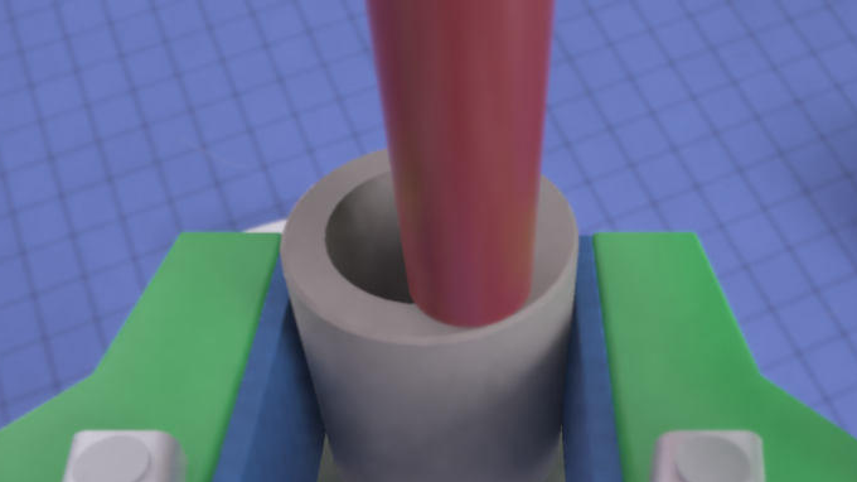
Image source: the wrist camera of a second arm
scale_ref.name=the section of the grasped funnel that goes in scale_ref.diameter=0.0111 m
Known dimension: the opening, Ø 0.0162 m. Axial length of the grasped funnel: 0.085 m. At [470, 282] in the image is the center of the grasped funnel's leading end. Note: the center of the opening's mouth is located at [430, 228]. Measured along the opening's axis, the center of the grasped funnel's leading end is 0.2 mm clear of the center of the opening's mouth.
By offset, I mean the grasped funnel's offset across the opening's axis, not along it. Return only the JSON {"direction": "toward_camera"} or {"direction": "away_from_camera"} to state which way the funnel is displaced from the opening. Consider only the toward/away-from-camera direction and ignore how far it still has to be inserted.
{"direction": "toward_camera"}

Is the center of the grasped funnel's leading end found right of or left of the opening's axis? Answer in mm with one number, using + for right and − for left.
2.8
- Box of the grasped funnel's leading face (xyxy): [409, 241, 531, 327]
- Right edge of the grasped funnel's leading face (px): [531, 278]
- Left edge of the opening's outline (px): [324, 234]
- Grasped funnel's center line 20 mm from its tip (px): [461, 24]
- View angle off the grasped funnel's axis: 45 degrees
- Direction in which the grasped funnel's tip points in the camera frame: [0.00, 0.66, 0.75]
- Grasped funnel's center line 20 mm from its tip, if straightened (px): [461, 24]
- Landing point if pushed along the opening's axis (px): [470, 283]
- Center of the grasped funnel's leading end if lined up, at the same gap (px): [429, 227]
